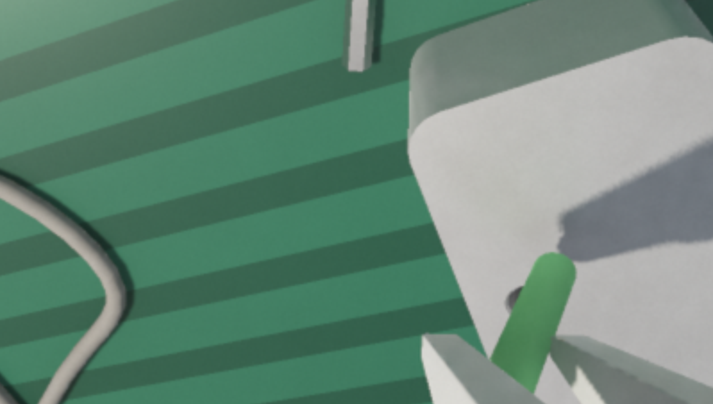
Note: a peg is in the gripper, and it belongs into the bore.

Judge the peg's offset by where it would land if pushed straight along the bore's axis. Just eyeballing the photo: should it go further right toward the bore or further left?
It should go further left.
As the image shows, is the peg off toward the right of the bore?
Yes
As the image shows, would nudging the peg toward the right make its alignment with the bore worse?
Yes
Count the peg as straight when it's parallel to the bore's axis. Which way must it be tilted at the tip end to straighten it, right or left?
left
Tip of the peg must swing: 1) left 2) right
1
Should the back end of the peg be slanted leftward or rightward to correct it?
It should be slanted rightward.
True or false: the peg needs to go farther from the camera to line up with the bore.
True
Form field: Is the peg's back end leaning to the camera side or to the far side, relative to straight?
The back end leans 13° to the camera side.
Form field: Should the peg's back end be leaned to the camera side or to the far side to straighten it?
The back end should be leaned 13° to the far side.
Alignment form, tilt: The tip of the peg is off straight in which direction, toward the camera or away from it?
The tip is off straight by 13° away from the camera.
